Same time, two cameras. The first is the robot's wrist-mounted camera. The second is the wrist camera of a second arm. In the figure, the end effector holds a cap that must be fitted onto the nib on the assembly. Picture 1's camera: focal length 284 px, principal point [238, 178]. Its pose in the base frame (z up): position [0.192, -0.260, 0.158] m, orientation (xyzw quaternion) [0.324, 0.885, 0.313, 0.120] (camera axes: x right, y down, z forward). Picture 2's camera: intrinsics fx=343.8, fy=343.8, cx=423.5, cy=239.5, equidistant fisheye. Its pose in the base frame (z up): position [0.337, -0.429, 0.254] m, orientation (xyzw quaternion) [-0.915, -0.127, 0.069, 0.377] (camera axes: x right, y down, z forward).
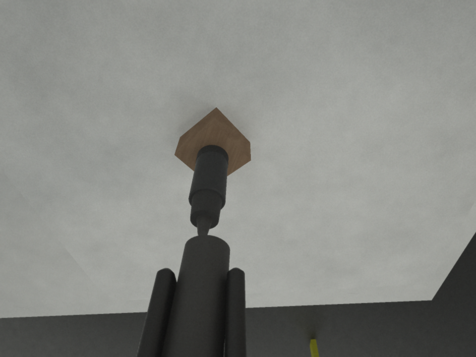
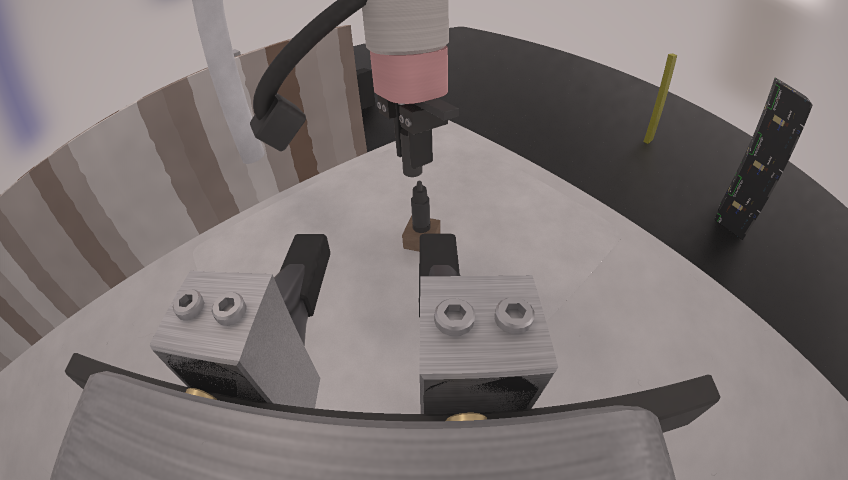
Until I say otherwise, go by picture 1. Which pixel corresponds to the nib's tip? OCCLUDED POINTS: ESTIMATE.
[202, 233]
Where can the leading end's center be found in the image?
[207, 248]
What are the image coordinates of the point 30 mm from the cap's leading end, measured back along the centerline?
[195, 337]
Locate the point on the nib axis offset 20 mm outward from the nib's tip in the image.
[196, 279]
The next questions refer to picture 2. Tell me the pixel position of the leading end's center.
[412, 171]
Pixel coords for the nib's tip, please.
[419, 181]
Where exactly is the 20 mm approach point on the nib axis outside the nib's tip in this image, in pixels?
[418, 162]
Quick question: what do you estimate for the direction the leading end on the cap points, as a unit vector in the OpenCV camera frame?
[0.02, 0.70, 0.72]
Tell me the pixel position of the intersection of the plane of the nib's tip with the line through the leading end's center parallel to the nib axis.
[413, 181]
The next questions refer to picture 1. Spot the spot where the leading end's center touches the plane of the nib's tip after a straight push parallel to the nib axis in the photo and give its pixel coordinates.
[209, 227]
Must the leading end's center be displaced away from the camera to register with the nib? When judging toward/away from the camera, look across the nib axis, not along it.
yes
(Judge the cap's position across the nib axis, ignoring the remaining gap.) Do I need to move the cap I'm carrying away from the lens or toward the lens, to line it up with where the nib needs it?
I need to move it away from the lens.
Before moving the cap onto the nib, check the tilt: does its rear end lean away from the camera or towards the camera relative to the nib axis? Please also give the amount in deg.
0 degrees
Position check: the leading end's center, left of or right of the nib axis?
right
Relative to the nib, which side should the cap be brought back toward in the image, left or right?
Left
